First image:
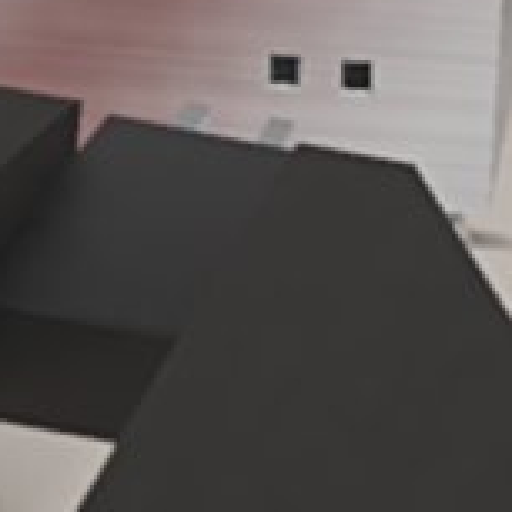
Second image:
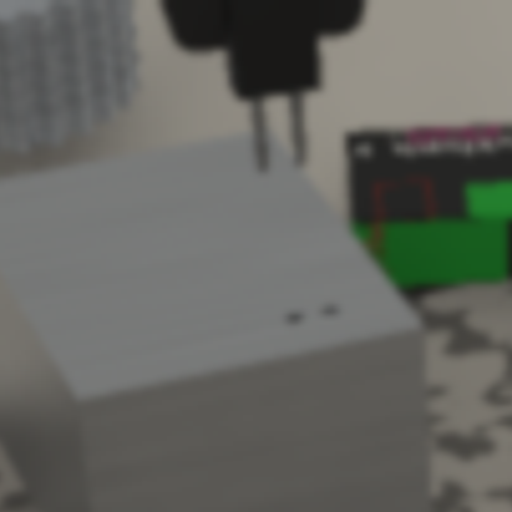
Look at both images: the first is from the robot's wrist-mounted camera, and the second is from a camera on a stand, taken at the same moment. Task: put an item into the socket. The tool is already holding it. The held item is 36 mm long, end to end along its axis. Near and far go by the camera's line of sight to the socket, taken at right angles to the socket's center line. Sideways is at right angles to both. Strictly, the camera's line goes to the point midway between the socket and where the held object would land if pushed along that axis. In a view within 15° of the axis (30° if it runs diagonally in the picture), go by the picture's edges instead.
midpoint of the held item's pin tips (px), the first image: [239, 123]
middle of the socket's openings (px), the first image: [319, 74]
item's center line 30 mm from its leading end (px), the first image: [114, 321]
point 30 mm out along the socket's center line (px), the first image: [233, 248]
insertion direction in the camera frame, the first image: [0.03, -0.34, 0.94]
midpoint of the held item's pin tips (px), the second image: [281, 166]
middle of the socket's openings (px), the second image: [312, 312]
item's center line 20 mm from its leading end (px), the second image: [269, 15]
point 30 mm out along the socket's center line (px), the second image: [299, 98]
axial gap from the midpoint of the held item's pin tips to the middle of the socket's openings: 20 mm
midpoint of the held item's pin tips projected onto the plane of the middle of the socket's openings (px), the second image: [291, 303]
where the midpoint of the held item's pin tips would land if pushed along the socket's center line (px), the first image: [295, 24]
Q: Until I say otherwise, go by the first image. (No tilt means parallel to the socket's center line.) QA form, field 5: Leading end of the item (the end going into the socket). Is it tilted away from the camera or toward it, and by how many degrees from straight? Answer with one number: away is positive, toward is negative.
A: 2°
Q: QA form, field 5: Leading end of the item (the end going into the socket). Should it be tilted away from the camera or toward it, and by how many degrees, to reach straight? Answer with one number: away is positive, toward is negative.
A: -2°
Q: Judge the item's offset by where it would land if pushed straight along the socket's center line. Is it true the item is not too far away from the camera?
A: Yes
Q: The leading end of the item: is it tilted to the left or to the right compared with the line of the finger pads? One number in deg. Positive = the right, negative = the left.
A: 1
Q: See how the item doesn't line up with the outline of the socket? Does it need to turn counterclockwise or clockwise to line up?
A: counterclockwise
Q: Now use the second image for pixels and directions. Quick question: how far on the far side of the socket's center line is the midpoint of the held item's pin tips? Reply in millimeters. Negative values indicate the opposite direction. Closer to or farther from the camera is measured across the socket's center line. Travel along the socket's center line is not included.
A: 3
